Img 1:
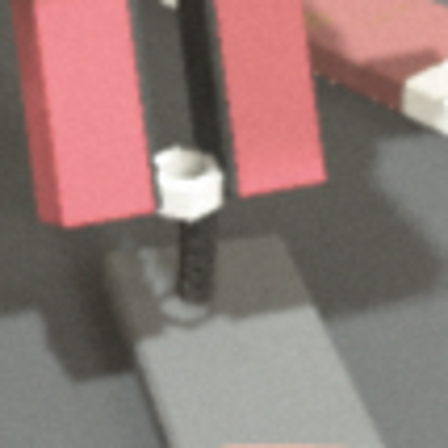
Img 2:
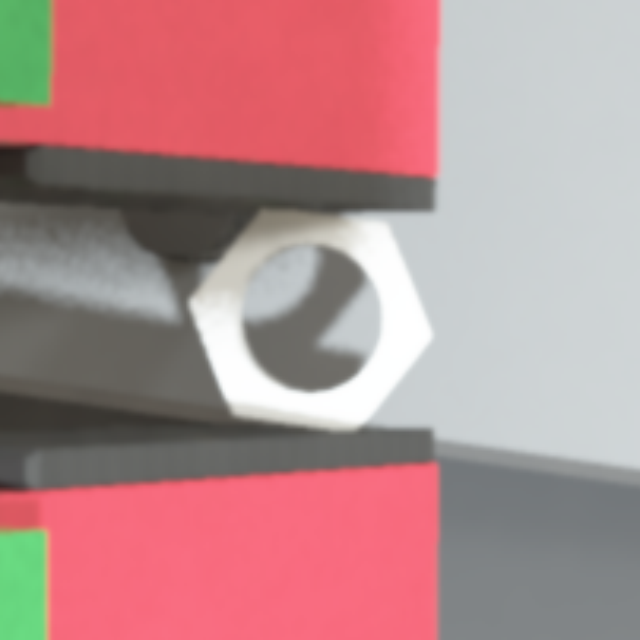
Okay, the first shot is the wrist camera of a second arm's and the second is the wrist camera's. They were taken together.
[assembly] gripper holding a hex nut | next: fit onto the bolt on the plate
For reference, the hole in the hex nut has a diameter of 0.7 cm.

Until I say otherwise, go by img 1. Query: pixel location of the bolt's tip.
(199, 207)
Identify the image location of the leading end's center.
(182, 199)
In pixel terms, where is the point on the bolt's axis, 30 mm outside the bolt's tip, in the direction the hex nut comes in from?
(206, 27)
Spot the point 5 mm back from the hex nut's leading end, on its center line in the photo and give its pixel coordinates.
(183, 169)
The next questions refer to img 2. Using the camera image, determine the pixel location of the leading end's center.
(314, 318)
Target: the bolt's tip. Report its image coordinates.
(176, 200)
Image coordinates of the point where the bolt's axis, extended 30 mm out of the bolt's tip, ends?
(81, 175)
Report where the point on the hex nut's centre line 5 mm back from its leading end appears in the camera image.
(309, 319)
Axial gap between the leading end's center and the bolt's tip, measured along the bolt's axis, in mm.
6.9 mm
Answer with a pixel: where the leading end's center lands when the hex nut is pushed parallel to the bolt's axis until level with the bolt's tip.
(326, 318)
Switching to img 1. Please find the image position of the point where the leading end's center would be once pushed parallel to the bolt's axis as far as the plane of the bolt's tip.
(180, 240)
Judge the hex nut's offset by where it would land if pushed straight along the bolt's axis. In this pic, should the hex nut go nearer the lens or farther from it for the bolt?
Farther
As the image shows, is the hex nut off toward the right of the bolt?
No
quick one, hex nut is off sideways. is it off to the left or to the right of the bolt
to the left
